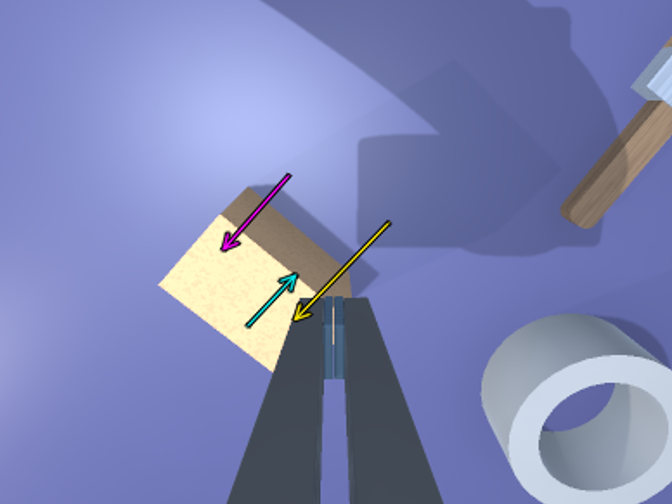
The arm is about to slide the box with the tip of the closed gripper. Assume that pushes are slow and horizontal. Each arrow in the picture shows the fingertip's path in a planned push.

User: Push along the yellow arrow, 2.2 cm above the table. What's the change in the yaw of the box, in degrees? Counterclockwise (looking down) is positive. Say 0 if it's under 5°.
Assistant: -48
